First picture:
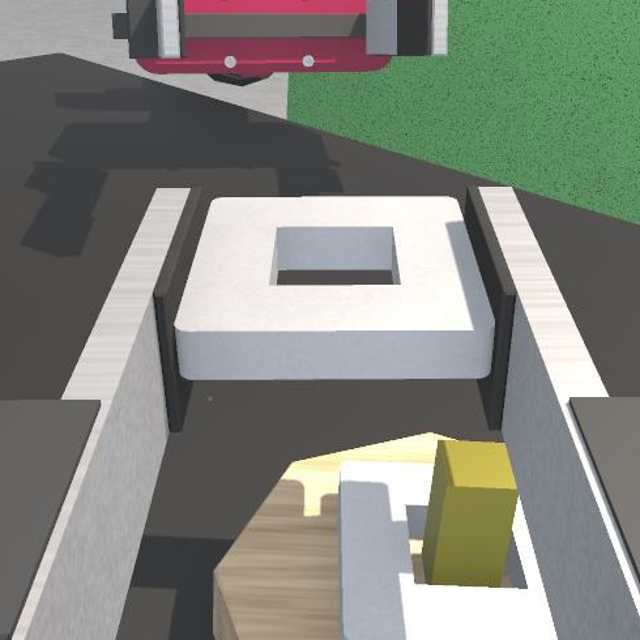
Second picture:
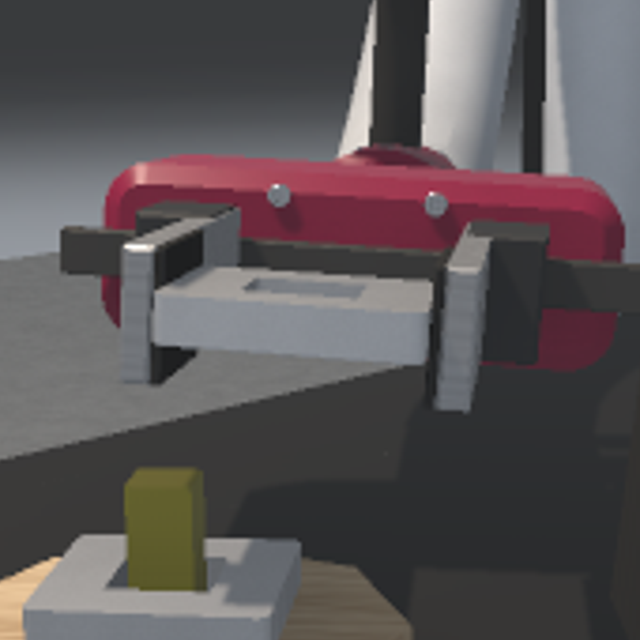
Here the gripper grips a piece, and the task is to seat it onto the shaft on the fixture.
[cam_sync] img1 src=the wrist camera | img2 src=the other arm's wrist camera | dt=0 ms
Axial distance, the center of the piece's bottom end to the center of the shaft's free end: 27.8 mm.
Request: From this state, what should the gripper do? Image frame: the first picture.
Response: Tilt the piece's rear end 3.6° right and 3.5° to the far side, pivoting on its leading end. Shift the piece 27.2 mm right. Then guide it straight on.

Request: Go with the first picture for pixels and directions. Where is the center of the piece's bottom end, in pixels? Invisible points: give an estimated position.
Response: (334, 299)

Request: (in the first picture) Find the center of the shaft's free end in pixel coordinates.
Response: (477, 463)

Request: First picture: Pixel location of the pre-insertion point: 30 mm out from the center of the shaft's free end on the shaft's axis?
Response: (503, 312)

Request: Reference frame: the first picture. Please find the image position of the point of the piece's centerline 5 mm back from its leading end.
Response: (334, 272)

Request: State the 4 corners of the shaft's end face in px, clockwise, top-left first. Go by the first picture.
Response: (437, 439), (505, 442), (519, 489), (446, 485)

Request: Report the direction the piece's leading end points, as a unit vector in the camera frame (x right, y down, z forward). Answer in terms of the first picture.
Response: [0.00, 0.89, 0.46]

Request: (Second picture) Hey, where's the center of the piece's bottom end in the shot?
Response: (302, 336)

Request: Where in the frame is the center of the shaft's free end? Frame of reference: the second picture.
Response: (164, 478)

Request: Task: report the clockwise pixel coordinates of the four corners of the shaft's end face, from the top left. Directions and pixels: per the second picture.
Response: (138, 468), (203, 469), (190, 488), (123, 486)

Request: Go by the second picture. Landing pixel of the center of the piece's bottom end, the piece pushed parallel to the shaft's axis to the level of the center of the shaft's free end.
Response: (304, 489)

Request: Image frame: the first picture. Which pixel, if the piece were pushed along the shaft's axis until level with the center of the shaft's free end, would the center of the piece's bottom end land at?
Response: (324, 436)

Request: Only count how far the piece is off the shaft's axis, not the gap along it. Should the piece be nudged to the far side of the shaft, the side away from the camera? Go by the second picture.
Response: Yes
